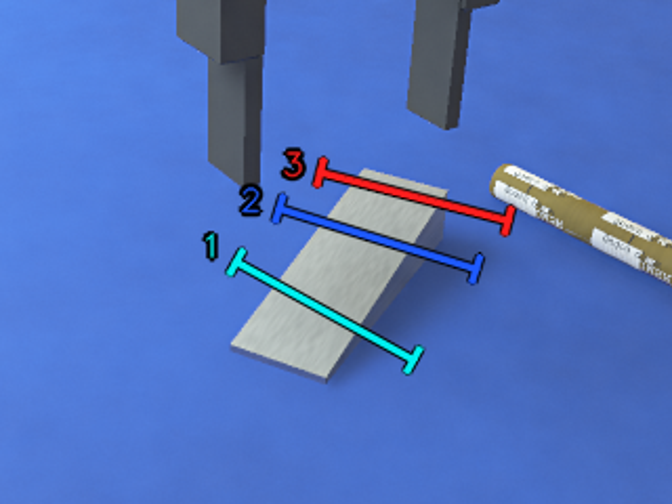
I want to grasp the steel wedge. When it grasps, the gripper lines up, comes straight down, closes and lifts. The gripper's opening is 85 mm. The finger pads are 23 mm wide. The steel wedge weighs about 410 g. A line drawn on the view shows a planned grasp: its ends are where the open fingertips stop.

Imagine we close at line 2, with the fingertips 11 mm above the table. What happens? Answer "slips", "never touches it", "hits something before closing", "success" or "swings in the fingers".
success
